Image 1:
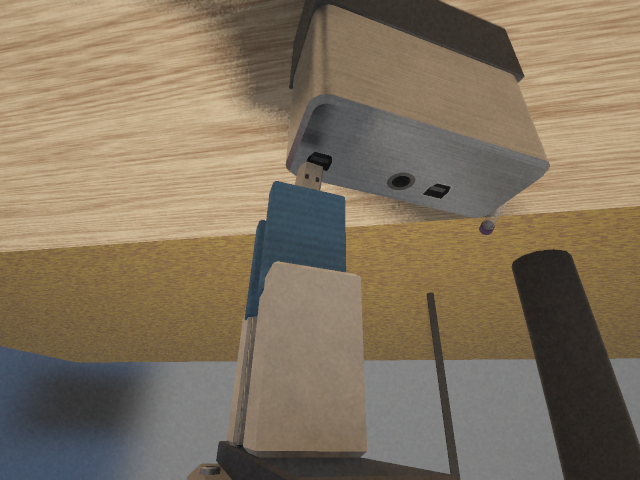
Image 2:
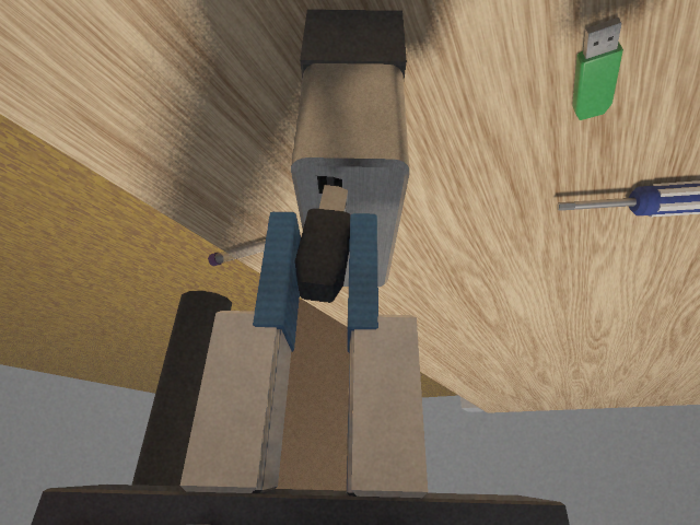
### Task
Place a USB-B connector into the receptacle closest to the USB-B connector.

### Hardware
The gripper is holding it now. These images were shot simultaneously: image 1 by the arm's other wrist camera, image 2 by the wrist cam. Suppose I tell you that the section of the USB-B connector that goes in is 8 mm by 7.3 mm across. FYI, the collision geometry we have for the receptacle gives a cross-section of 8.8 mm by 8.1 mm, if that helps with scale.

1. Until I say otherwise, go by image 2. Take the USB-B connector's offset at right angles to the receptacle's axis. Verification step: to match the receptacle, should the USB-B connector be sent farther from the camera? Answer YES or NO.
YES
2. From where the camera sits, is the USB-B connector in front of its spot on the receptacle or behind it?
in front
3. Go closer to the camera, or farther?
Farther.
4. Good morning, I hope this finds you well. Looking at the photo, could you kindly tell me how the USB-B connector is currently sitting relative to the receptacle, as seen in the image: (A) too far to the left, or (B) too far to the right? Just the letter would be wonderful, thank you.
B
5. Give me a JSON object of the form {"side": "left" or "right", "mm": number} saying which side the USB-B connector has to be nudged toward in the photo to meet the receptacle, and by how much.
{"side": "left", "mm": 2}
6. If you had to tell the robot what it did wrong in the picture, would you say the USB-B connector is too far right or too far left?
I'd say it's too far right.
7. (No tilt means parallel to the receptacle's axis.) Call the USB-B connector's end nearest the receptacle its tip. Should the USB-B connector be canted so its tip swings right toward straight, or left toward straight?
Left
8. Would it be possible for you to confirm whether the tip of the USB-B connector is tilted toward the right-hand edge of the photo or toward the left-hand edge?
It is tilted toward the right-hand edge.
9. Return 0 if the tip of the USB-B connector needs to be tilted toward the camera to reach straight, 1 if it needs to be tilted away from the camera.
0
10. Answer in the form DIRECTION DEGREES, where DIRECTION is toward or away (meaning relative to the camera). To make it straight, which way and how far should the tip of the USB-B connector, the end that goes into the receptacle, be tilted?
toward 4.8
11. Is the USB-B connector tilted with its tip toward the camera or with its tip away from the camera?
It's tilted 4.8° with its tip away from the camera.
